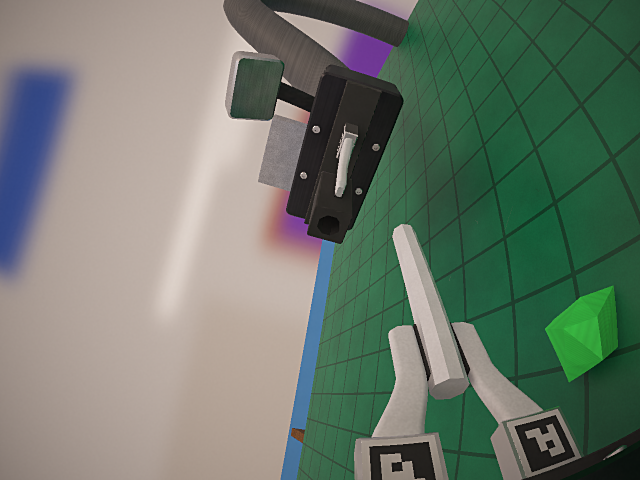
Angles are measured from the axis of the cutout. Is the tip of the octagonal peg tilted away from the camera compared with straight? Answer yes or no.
yes

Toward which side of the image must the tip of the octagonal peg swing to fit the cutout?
Right

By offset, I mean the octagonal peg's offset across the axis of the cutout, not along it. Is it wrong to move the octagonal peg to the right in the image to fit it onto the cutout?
Yes

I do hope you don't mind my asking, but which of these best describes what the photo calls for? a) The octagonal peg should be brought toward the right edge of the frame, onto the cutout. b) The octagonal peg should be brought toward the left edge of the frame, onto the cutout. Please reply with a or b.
b
